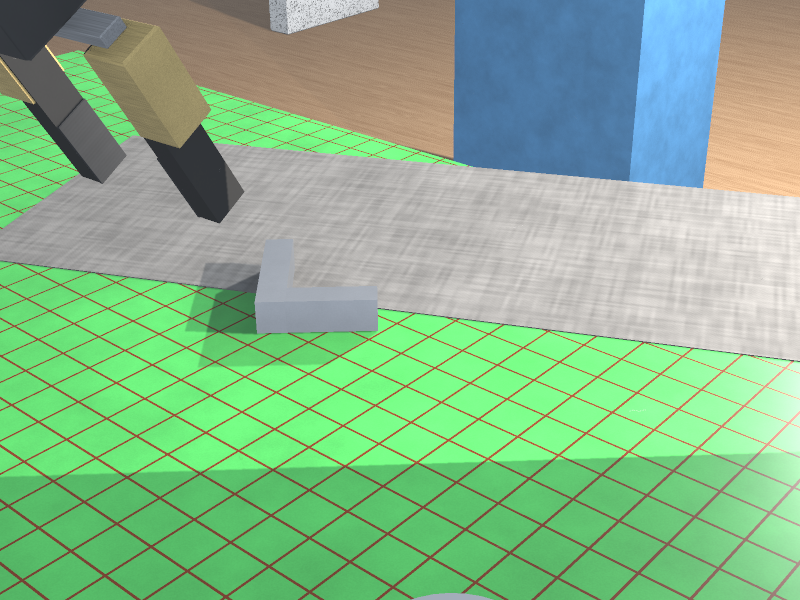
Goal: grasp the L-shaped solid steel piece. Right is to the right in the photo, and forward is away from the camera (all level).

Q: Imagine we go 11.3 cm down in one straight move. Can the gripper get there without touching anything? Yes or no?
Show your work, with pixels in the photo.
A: Path of the gripper's tip: (161, 185) to (185, 399)
Height above the table: 13.3 cm to 2.0 cm
Nothing is in the way.
Answer: Yes
